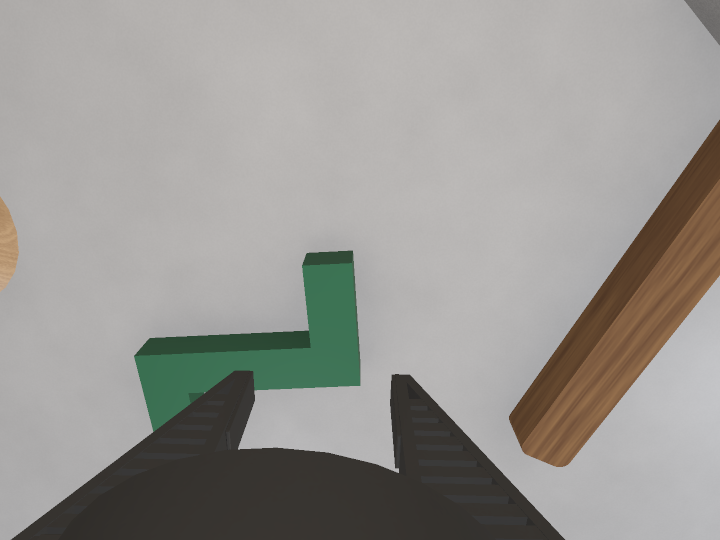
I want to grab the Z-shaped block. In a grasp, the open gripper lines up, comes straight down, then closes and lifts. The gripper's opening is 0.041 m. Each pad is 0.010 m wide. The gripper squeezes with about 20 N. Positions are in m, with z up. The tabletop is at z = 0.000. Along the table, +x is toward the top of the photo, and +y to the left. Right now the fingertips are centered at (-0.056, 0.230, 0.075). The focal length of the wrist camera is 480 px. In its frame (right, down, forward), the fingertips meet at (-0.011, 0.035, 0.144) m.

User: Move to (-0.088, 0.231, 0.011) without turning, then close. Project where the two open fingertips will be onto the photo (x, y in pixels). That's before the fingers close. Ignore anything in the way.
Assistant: (289, 364) and (380, 366)

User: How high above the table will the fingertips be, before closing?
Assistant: 0.011 m

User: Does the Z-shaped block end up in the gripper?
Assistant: No.

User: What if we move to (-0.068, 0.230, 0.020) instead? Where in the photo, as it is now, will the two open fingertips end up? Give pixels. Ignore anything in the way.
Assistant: (284, 335) and (383, 338)

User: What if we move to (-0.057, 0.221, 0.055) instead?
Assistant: (292, 355) and (413, 358)
